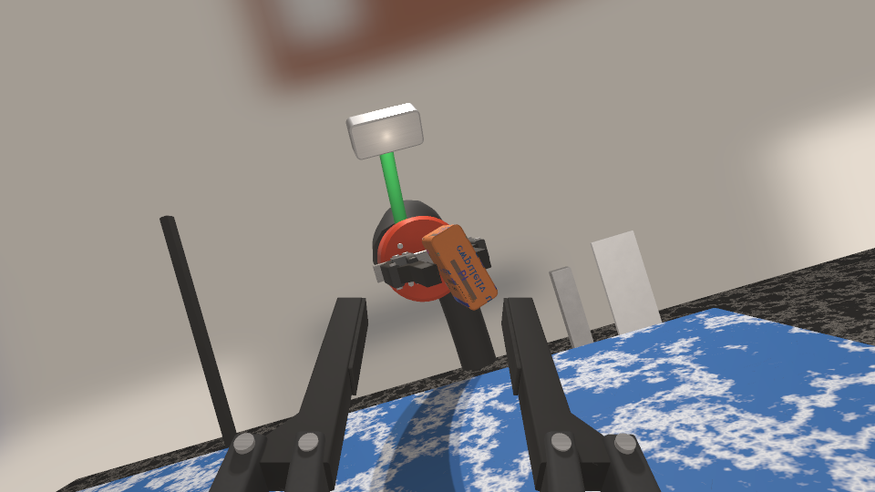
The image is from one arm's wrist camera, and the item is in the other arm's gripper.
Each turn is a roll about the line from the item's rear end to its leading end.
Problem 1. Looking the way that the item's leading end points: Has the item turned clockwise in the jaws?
yes
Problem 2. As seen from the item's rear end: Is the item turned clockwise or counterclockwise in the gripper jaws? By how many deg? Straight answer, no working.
15° clockwise
